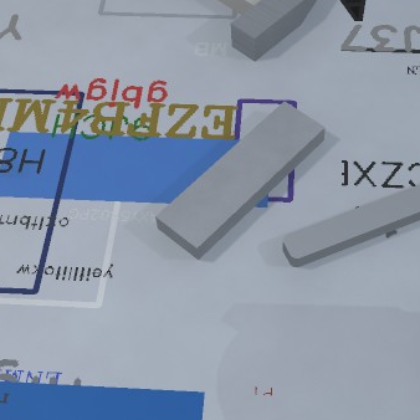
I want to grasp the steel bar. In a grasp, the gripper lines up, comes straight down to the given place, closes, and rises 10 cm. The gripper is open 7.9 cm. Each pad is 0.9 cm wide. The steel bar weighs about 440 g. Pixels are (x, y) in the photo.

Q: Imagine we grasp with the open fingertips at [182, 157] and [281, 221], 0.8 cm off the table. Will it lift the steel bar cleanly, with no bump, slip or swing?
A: Yes.
